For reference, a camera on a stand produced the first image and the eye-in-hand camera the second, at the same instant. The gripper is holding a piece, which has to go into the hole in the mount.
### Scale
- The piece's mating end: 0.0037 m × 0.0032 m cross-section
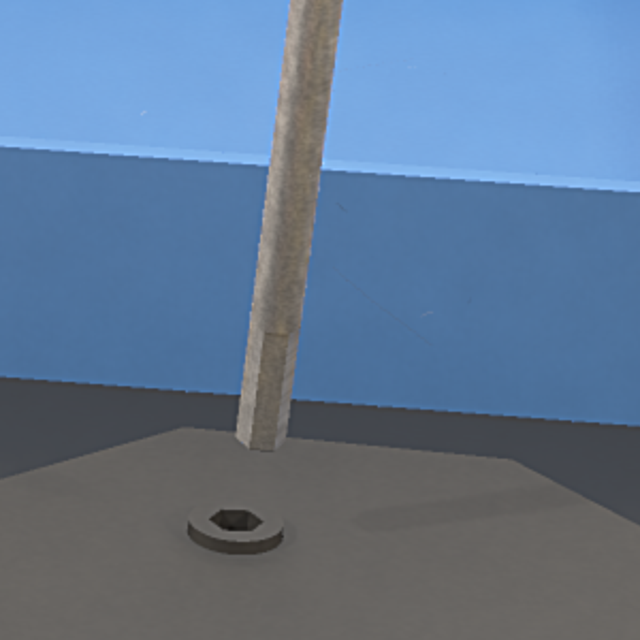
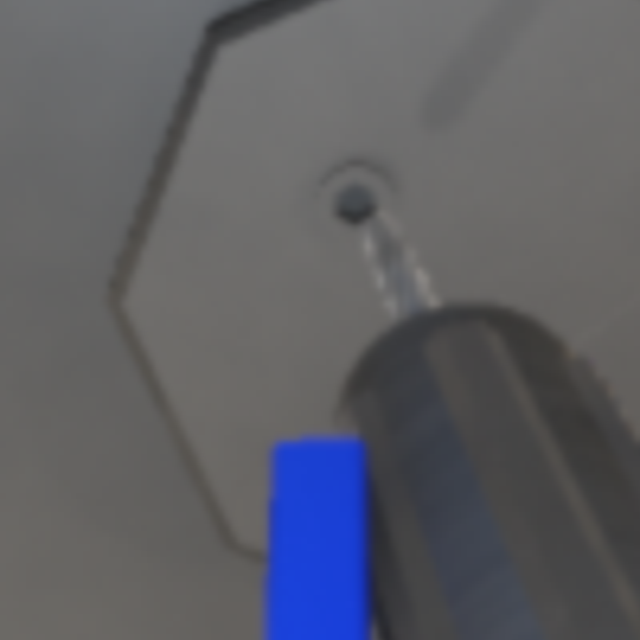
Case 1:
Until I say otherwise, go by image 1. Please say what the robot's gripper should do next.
Tilt the piece's back end 3° to the left and 5° further from the camera, pivoting on its tip. Move the piece 1.4 mm to the left and 1.5 mm further from the camera. Then slide it straight in.

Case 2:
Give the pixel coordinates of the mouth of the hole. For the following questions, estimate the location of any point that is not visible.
[236, 520]

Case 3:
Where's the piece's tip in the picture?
[260, 441]

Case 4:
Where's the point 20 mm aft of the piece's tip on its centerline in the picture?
[291, 198]

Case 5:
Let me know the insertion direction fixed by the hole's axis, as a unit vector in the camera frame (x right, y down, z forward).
[-0.03, 0.94, 0.35]

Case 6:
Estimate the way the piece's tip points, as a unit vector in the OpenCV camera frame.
[-0.07, 0.90, 0.43]

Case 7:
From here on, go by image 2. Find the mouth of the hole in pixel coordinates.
[356, 204]

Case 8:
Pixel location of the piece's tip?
[379, 229]

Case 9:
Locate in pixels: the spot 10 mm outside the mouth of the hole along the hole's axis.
[359, 227]

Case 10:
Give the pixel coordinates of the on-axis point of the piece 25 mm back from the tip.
[416, 314]

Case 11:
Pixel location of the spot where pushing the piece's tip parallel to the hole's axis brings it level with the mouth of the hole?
[376, 212]

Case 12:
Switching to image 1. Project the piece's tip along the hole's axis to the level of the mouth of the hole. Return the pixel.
[253, 530]

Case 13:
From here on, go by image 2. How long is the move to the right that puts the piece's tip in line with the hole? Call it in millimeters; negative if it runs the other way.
-1.9
